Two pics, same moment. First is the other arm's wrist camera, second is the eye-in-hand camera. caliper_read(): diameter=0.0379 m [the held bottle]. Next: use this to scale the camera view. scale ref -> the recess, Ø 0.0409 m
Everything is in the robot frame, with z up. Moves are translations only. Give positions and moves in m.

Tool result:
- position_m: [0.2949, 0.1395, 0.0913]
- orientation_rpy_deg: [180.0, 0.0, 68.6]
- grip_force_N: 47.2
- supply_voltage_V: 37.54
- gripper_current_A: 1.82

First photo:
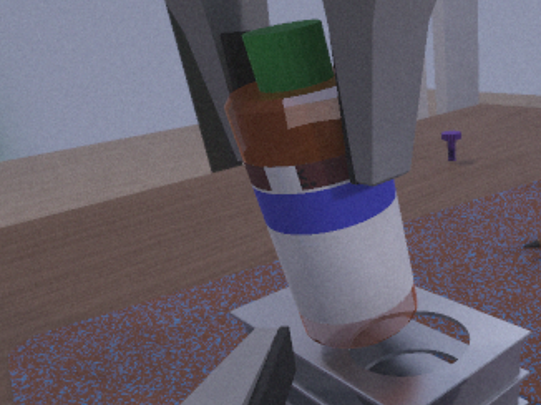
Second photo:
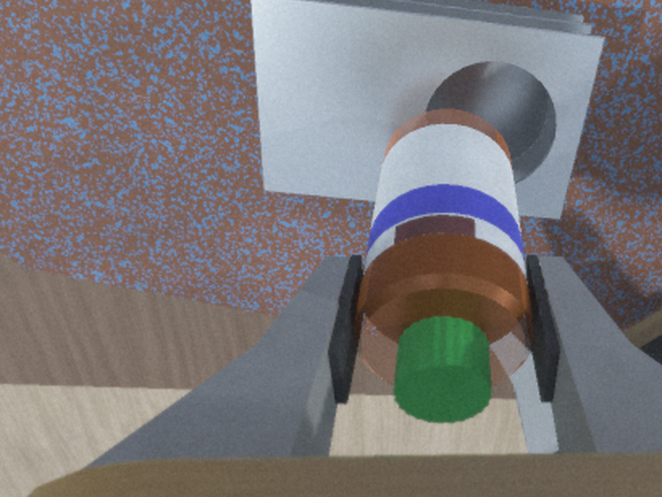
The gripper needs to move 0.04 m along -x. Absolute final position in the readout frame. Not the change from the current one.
[0.2549, 0.1395, 0.0913]

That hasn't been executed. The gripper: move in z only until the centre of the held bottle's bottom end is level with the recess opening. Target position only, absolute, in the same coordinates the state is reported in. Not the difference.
[0.2949, 0.1395, 0.0822]
